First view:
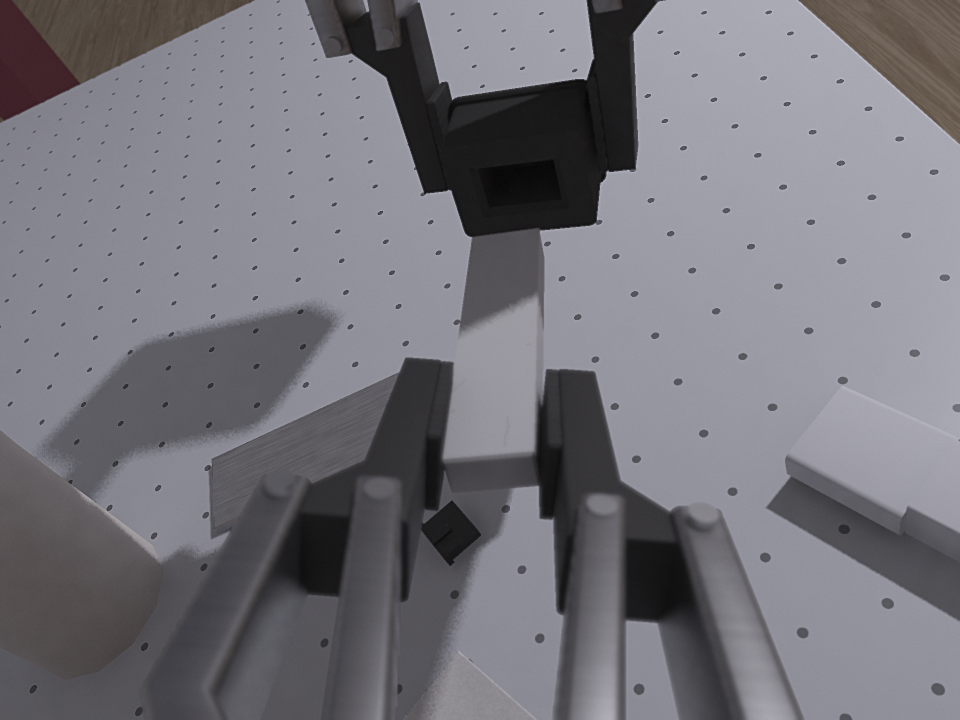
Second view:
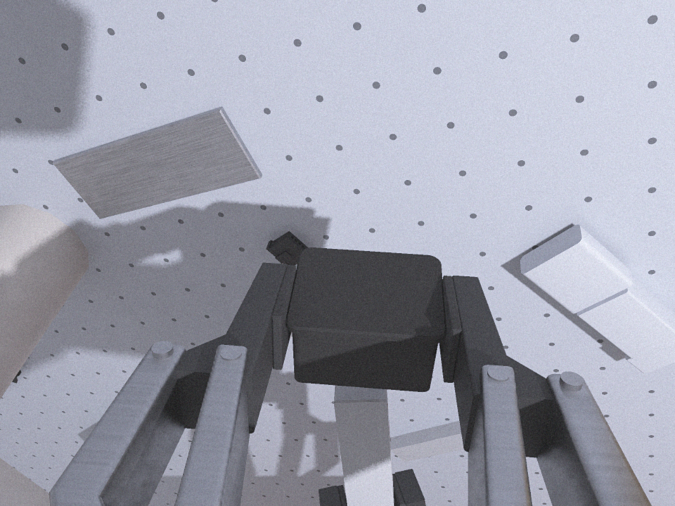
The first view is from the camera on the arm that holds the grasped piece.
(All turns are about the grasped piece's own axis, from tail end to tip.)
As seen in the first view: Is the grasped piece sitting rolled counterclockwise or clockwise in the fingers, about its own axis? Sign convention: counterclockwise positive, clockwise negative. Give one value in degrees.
+14

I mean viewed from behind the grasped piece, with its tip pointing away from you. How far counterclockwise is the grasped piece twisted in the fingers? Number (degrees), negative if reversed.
+14
